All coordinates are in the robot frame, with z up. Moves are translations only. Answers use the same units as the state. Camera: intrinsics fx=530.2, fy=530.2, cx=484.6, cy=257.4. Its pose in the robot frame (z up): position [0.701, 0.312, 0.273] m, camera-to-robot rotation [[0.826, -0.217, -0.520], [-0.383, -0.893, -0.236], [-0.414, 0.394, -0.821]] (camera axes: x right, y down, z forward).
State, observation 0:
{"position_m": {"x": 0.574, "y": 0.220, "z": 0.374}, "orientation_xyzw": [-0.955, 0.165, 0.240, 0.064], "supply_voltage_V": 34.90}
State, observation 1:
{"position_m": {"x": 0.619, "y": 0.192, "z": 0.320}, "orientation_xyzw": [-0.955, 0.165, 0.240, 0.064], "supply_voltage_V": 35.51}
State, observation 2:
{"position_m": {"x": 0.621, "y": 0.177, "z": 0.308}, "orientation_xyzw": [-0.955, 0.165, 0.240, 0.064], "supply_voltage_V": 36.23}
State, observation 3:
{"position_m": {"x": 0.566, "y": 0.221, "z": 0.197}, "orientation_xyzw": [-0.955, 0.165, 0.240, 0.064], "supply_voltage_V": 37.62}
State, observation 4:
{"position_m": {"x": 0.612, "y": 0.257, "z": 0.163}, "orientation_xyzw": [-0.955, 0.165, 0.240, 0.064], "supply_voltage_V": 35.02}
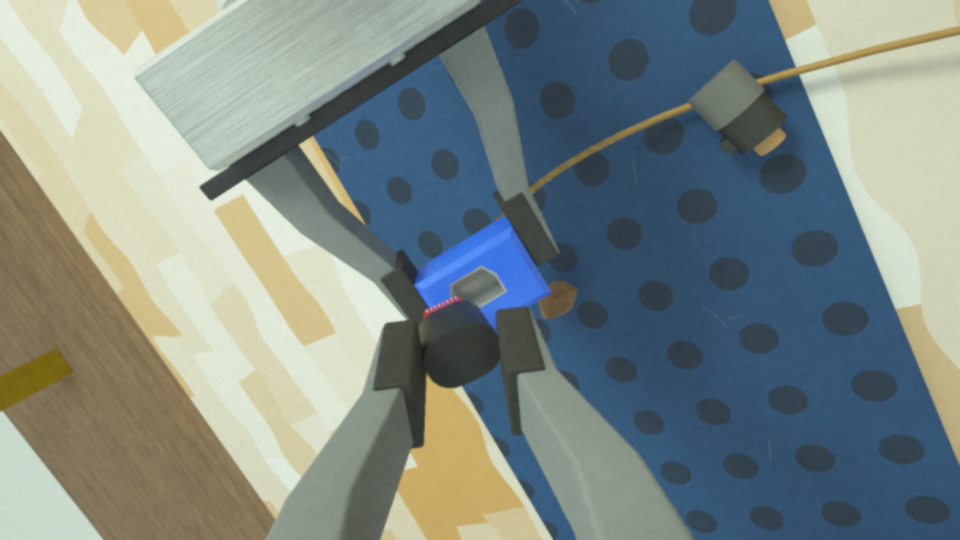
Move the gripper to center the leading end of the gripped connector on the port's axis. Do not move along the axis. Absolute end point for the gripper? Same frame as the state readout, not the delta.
{"x": 0.622, "y": 0.259, "z": 0.157}
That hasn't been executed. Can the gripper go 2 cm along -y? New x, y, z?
{"x": 0.612, "y": 0.237, "z": 0.163}
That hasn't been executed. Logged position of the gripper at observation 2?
{"x": 0.621, "y": 0.177, "z": 0.308}
